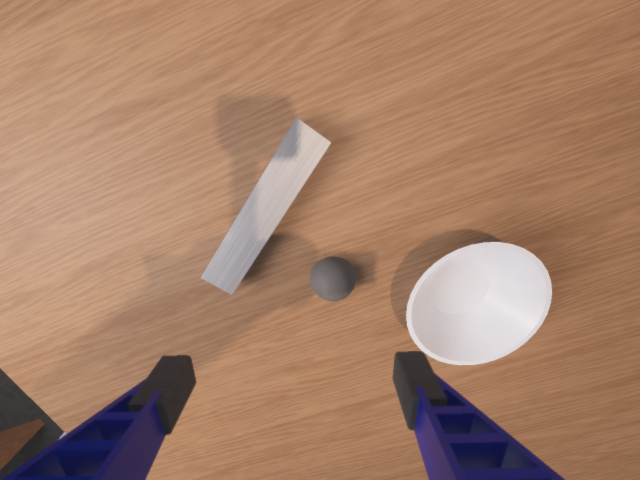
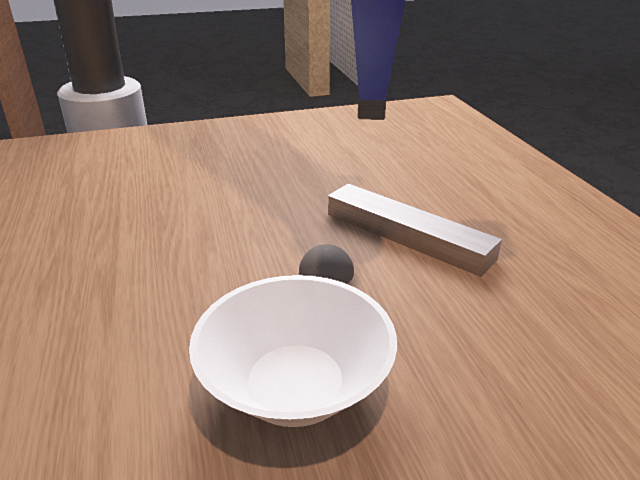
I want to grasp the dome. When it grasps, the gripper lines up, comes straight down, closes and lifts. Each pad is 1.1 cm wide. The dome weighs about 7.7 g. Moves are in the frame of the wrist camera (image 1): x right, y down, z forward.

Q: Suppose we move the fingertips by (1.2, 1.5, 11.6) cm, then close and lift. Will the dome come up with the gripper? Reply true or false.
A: false

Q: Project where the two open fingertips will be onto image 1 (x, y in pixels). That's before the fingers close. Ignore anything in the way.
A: (276, 320) and (369, 318)

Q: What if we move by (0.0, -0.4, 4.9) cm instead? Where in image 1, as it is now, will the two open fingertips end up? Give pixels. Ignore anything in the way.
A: (234, 321) and (368, 318)

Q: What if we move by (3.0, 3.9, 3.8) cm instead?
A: (287, 410) and (431, 408)

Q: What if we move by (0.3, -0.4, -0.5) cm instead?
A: (195, 364) and (404, 360)

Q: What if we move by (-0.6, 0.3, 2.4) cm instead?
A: (205, 352) and (366, 349)

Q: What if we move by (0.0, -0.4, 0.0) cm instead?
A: (194, 359) and (393, 355)

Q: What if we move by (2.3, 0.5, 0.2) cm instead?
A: (258, 381) and (452, 377)

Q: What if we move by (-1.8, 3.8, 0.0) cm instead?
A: (145, 472) and (343, 468)
